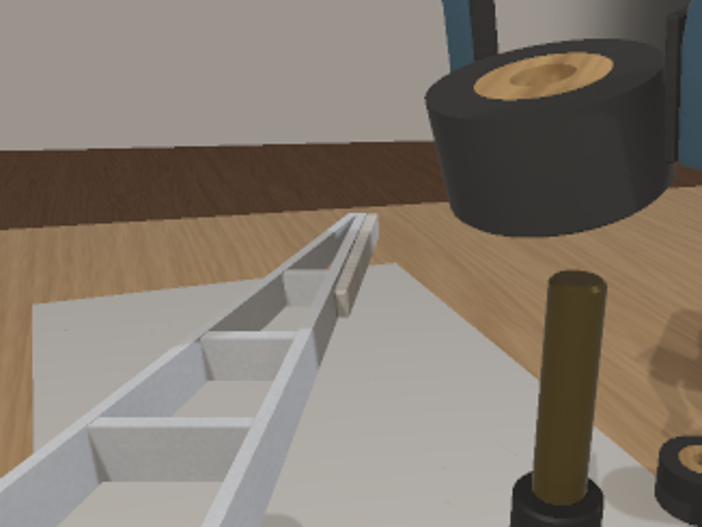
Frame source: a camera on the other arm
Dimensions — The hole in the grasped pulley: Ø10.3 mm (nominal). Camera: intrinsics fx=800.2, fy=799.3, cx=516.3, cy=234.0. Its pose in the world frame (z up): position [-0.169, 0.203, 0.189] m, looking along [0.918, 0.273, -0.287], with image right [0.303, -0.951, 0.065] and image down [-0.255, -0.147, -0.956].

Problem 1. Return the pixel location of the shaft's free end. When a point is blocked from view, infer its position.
(578, 278)

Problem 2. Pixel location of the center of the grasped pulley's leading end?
(561, 185)

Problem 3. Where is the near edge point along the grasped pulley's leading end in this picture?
(560, 238)

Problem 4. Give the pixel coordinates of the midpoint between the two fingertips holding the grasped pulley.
(575, 132)

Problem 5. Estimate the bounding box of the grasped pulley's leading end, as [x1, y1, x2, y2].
[450, 140, 675, 240]

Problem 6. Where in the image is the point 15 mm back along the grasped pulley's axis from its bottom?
(546, 96)

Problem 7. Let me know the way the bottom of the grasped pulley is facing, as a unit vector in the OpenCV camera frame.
[0.17, 0.87, 0.46]

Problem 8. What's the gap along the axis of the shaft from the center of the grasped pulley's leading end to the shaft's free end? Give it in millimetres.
14.7 mm

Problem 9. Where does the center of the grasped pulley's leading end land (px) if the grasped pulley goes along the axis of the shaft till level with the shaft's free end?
(553, 271)

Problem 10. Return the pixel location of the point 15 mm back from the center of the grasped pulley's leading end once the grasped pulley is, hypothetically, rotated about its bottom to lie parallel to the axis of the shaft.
(568, 91)

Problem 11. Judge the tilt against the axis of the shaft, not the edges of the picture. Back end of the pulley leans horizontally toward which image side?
Left

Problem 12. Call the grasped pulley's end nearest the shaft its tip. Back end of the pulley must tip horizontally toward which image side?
Right

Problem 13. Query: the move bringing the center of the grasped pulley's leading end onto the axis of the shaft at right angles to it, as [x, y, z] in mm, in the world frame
[-1.5, -4.5, 0.0]

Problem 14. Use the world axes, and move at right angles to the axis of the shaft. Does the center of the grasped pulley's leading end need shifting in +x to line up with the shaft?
no

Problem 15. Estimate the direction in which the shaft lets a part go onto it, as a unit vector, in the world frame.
[0.00, 0.00, -1.00]

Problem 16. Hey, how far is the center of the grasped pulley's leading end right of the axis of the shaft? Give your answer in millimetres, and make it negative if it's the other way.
-4.1

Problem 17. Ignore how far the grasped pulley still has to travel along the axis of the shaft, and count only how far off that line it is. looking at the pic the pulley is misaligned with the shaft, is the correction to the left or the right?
to the right

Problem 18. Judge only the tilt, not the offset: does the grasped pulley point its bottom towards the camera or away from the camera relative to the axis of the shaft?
away

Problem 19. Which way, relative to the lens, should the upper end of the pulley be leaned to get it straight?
Away from the lens
